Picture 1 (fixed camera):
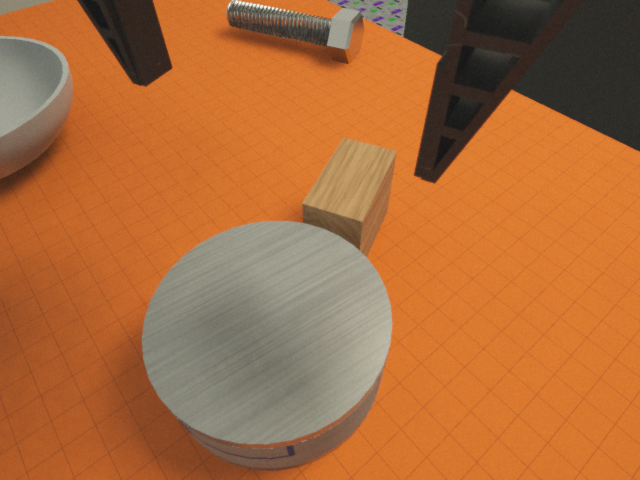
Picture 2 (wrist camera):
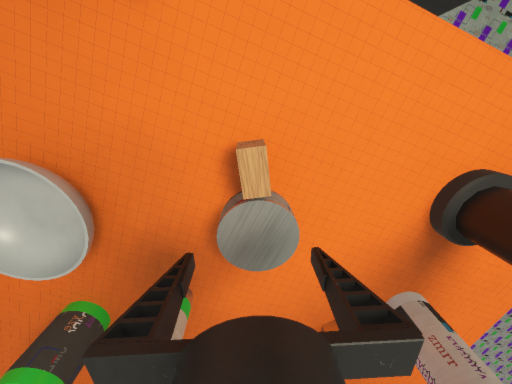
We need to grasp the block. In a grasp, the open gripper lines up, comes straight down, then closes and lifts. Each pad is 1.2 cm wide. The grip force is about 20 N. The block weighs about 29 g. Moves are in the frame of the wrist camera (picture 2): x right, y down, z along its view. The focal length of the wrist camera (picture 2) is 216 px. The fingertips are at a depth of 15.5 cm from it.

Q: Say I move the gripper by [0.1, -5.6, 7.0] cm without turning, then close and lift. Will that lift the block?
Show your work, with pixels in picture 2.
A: Open fingertips: [214, 183] and [294, 181]
Their height above the table: 1.1 cm
Way in: clear.
The fingers overlap it by 3.0 cm from their tips.
Width at the pads: 2.6 cm
Once gripped, the pads press on it head-on.
Weight: about 29 g
Center of mass: [253, 167], 2.0 cm horizontally from the middle of where it's gripped
The pads can hold that.
Answer: Yes
